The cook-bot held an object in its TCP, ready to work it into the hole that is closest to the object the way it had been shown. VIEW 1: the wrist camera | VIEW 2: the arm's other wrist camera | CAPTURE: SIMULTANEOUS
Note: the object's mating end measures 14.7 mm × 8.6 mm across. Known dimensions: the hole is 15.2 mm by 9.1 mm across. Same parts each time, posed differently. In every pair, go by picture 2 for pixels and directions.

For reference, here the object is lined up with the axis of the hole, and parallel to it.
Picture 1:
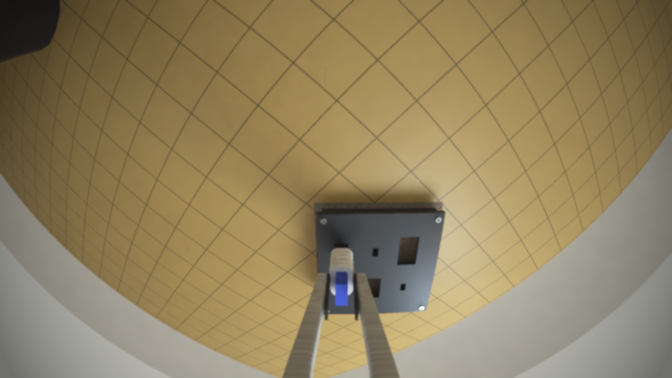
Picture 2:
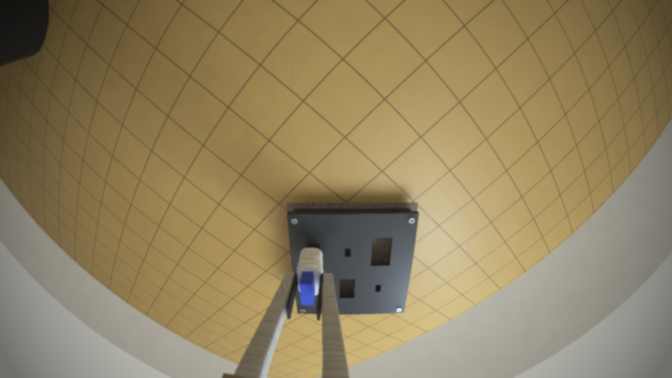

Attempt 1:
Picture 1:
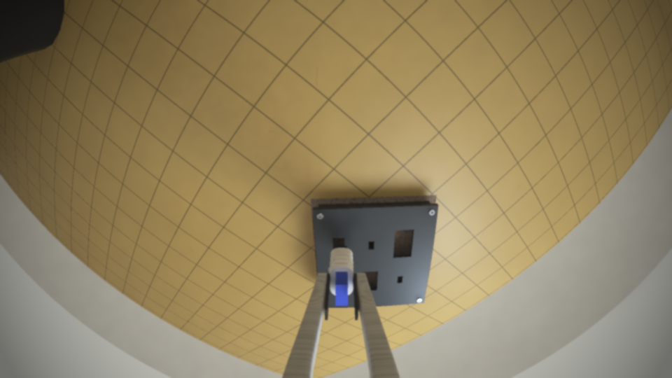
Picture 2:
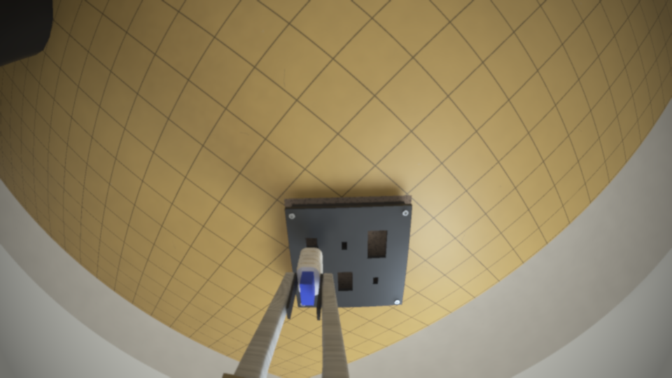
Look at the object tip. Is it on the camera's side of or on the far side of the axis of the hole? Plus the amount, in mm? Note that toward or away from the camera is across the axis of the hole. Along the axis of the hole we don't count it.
Far side, 0.2 mm
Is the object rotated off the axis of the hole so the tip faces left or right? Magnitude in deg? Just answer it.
0°
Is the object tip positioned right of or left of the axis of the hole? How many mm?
Right, 2.4 mm
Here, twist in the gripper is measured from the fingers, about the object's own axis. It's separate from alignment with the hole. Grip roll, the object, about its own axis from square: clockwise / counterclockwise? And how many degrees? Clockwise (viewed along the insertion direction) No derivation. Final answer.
0°
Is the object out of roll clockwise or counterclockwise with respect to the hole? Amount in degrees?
Clockwise, 2°
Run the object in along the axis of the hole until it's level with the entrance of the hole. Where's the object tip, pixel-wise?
(314, 247)

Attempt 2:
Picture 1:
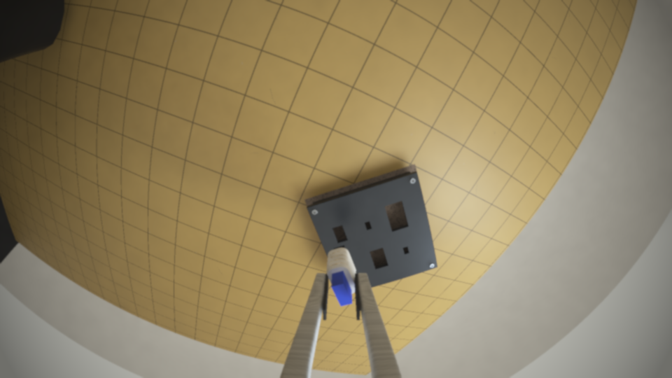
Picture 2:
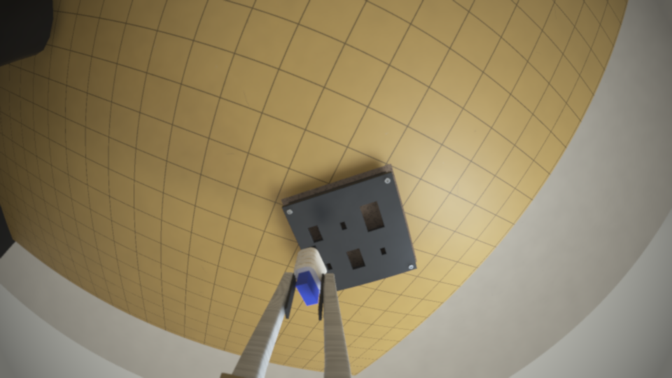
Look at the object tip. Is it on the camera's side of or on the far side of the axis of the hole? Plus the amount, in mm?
Camera's side, 1.3 mm
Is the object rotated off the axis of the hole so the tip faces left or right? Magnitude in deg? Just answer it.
0°
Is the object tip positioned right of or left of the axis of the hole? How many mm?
Right, 1.9 mm
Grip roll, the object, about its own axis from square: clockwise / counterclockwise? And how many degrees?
Counterclockwise, 19°
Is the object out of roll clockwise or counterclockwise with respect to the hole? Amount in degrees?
Counterclockwise, 1°
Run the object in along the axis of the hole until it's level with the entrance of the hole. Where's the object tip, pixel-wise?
(317, 233)

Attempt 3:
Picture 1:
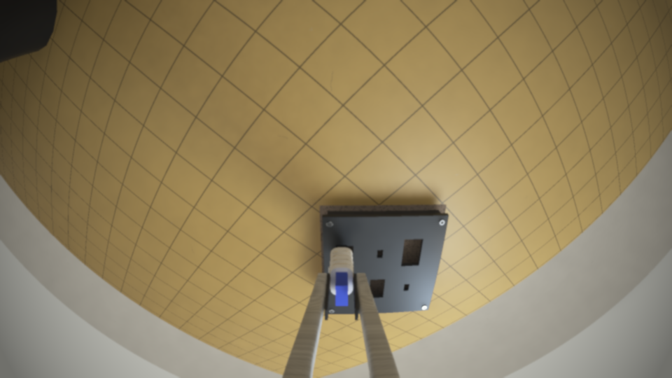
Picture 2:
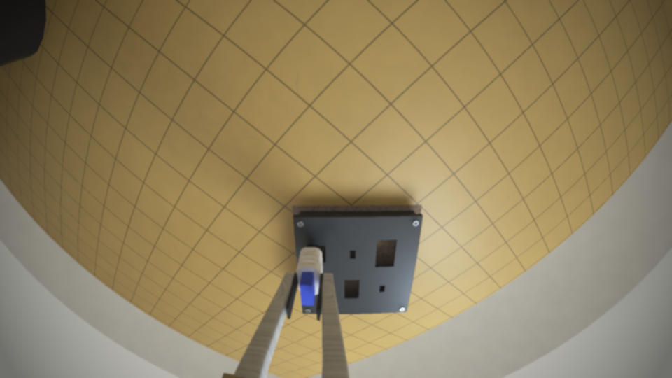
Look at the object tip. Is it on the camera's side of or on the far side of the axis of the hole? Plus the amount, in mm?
Camera's side, 3.6 mm
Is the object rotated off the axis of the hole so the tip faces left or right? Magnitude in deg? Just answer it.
0°
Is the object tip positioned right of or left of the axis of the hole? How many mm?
Left, 5.0 mm
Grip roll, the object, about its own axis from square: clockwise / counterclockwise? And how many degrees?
0°
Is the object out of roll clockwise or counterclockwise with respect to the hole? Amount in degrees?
0°
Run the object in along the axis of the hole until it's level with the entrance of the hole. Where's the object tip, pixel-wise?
(313, 249)

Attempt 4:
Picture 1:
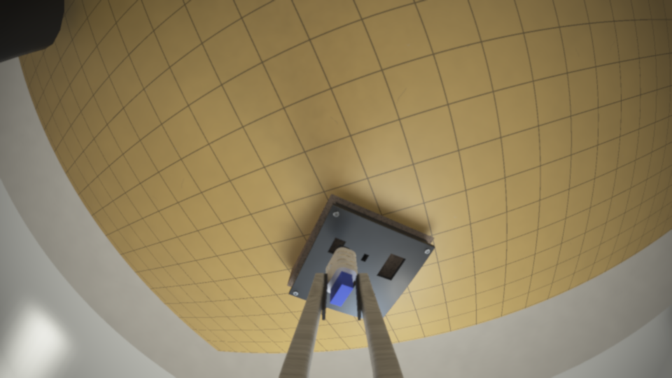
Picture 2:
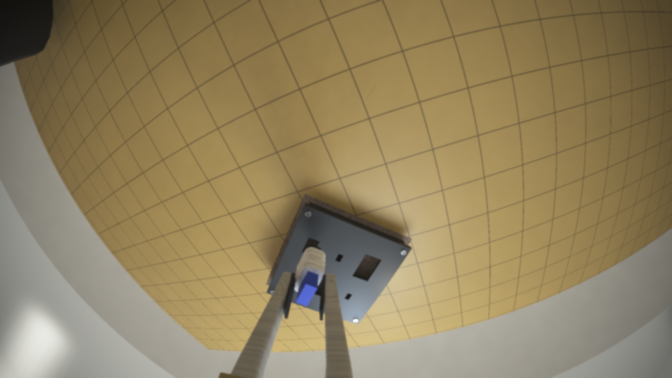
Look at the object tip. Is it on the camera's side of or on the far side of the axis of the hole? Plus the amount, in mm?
Camera's side, 4.8 mm
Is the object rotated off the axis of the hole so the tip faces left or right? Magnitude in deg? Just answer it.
Left, 1°
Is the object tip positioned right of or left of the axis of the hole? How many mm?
Right, 2.0 mm
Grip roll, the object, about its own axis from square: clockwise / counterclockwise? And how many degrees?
Clockwise, 25°
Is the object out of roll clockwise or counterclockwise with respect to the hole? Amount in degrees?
0°
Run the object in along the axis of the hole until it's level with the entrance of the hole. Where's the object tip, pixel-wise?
(313, 242)
